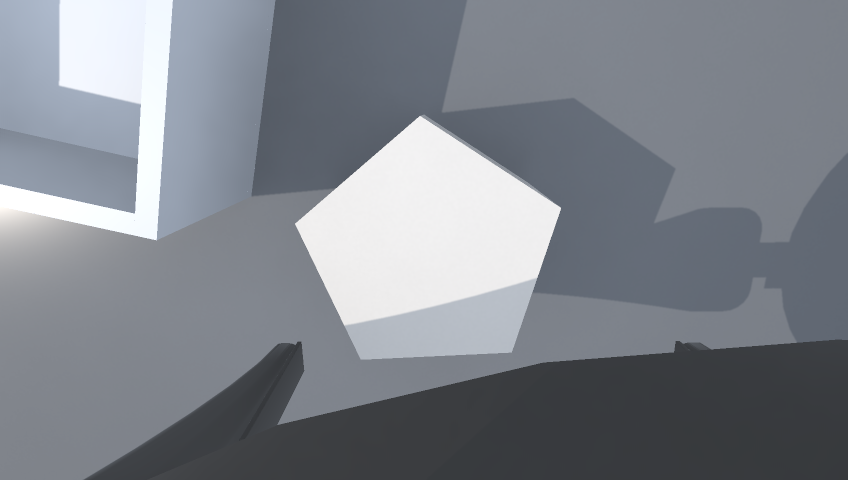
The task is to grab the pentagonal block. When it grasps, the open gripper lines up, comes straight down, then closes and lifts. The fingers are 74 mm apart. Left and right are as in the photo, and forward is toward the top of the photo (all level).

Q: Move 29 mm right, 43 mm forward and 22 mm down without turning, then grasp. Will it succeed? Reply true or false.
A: false

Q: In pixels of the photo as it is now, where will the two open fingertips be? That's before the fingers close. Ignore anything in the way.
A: (444, 132) and (785, 128)

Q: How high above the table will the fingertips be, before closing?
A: 16 mm
